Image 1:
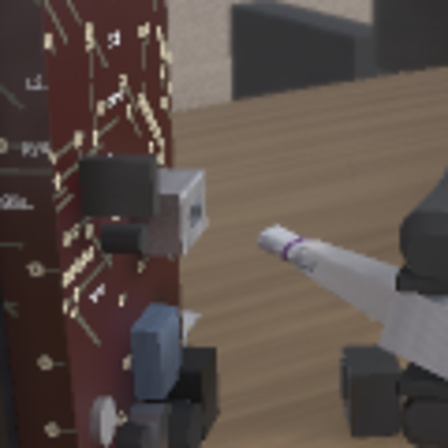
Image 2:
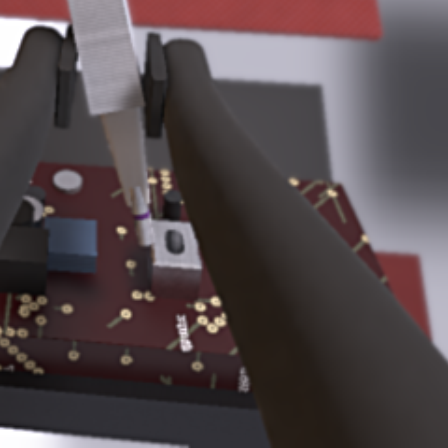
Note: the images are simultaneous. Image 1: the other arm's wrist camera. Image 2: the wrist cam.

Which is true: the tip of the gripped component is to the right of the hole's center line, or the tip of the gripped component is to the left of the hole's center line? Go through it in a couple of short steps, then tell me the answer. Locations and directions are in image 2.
Tip at (146, 239), hole at (174, 241)
Gap along the axis ≈ 7.3 mm
Pushed straight in, it lands at (143, 276)
Its miss has a component of 27.9 px left
Scale that way ≈ 6.12 px/mm
Offset = 27.9 / 6.12 = 4.6 mm
Final answer: Left
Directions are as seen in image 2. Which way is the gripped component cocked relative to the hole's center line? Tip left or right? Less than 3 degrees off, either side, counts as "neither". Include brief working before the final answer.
Tip at (146, 239)
30 mm back along its center line: (108, 53)
If it were straight, that would be at (159, 74)
The difference has a component of 56.3 px left
At about 6.47 px/mm, that's 56.3 / 6.47 = 8.7 mm
Its tail end leans asin(8.7 / 30) = 17° that way, so its tip points right
Final answer: Right
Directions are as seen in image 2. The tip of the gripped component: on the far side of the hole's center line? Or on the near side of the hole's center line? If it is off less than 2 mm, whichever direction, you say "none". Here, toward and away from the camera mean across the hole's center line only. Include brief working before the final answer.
Image 2: tip at (146, 239), hole at (174, 241)
Image 1: tip at (267, 236), hole at (195, 212)
Let g be the gap along the axis, d the offset away from image 2's camera, and s the offset to the right in image 2
s ≈ -4.6 mm
In image 2 it looks -0.5 mm out along the axis: 0.76 g + 0.65 d + 0.01 s = -0.5
In image 1 it looks 9.6 mm out along the axis: 0.97 g - 0.25 d - 0.05 s = 9.6
Solving: g = 7.3 mm, d = -9.2 mm
Final answer: Near side
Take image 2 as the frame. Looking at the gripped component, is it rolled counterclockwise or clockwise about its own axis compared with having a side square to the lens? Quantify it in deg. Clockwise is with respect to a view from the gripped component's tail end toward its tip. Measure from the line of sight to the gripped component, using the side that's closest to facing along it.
Clockwise, 4 degrees
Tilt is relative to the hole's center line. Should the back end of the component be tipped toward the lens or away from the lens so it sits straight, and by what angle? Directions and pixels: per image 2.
Toward the lens, 20°
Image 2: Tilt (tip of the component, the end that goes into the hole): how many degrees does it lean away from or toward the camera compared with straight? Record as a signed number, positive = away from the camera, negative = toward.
-20°
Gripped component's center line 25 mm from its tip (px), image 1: (430, 314)
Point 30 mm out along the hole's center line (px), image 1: (433, 222)
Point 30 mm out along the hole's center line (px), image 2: (188, 89)
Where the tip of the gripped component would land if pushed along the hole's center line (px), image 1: (214, 234)
